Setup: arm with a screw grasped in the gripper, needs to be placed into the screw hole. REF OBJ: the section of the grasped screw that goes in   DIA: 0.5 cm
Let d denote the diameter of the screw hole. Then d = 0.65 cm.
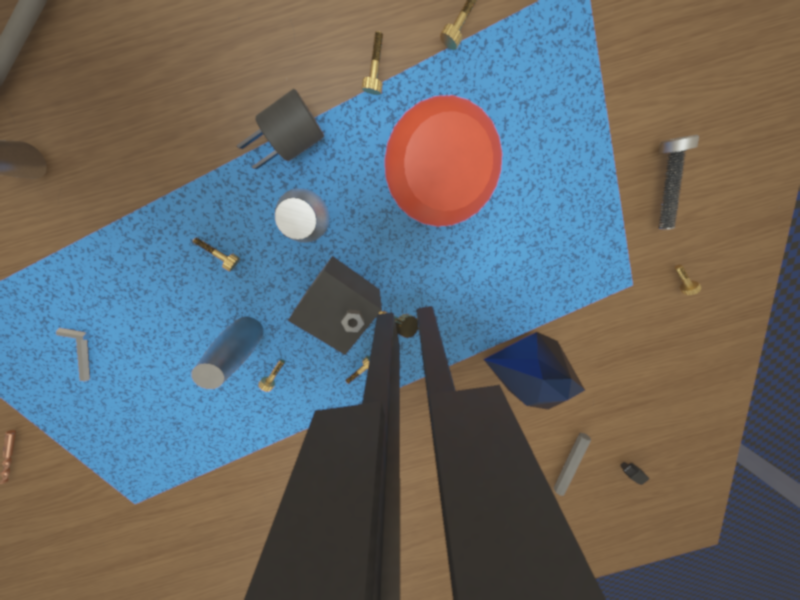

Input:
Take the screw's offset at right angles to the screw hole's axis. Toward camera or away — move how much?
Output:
9.0 mm away from the camera.

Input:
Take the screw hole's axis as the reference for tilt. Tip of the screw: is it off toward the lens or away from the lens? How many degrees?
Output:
Away from the lens, 10°

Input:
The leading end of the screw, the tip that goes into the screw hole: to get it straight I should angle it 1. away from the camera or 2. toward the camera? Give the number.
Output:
2

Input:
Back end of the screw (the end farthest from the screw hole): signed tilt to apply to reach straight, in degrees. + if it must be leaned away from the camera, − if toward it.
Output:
10°

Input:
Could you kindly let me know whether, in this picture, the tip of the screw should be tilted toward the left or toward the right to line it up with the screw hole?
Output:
The tip should be tilted toward the right.

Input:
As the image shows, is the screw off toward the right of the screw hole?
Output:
Yes

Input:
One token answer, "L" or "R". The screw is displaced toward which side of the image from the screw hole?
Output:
R
